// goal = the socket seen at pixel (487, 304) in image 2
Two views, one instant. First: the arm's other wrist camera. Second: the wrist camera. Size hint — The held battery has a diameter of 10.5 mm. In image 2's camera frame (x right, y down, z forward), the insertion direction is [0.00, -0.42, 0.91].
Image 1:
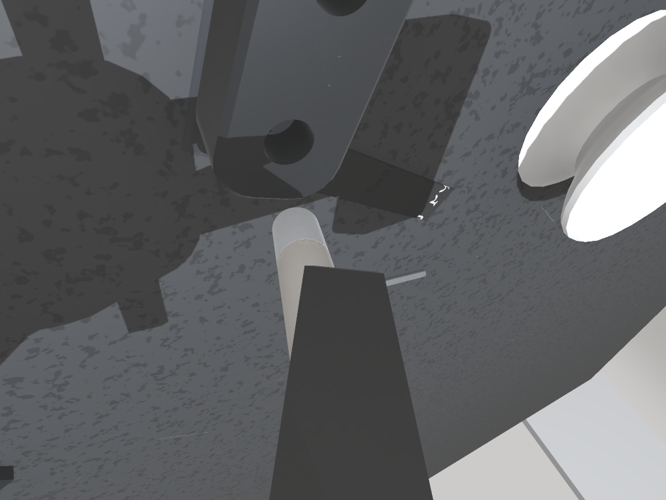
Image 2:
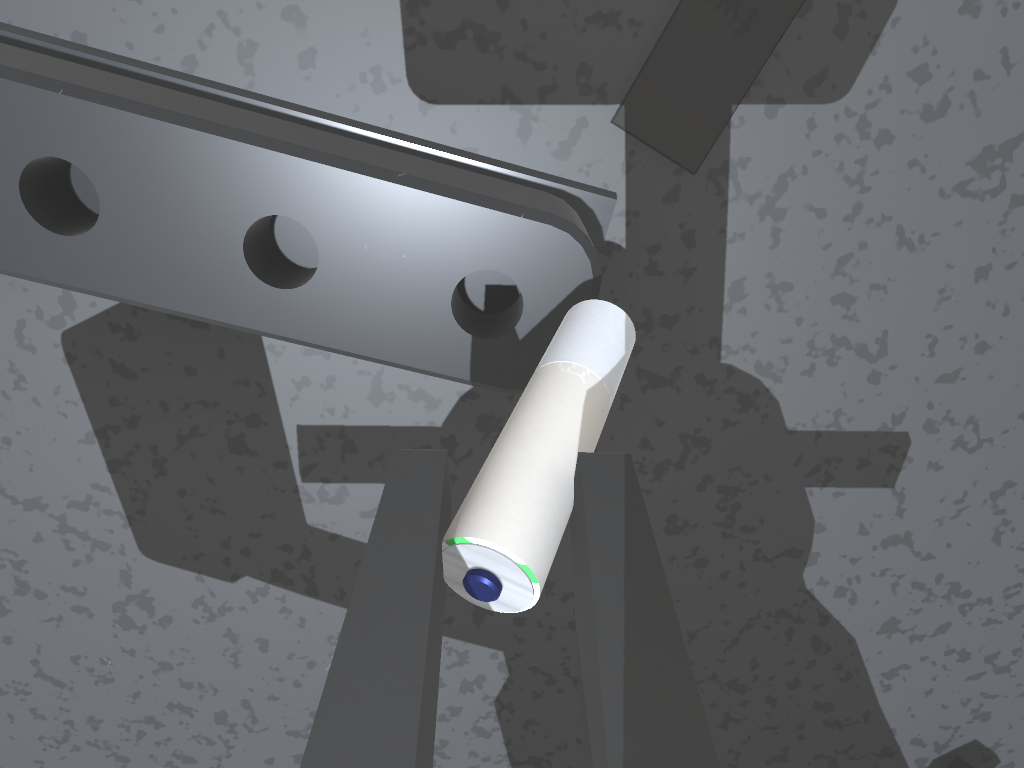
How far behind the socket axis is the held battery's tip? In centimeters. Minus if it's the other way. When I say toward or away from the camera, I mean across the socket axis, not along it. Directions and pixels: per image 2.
0.3

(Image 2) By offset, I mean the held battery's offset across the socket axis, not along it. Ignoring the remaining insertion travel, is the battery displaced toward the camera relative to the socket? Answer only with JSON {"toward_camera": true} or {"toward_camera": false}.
{"toward_camera": false}

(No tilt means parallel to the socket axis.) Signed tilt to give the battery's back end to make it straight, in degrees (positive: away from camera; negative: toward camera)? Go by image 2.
-10°

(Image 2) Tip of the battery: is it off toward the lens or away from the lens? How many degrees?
Toward the lens, 10°

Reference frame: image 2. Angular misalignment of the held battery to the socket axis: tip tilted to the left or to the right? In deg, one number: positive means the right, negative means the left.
21

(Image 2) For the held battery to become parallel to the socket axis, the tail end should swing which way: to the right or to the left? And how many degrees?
21 degrees right

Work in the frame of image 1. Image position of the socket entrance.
[289, 143]

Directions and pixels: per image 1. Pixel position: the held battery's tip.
[295, 228]

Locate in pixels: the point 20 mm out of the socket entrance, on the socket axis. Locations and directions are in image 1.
[323, 205]

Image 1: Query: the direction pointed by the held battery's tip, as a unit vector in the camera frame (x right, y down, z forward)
[-0.18, -0.47, 0.86]

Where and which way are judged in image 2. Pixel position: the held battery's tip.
[599, 330]

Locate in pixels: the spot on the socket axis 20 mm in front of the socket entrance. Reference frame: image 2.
[482, 355]

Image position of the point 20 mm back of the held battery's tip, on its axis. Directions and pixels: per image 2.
[558, 418]

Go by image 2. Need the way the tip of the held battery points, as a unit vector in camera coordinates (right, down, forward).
[0.34, -0.58, 0.74]

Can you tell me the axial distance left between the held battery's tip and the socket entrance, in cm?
0.9

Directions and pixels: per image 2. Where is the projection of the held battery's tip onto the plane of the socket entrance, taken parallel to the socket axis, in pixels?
[592, 309]

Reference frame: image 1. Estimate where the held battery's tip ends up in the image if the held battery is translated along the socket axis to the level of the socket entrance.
[283, 201]
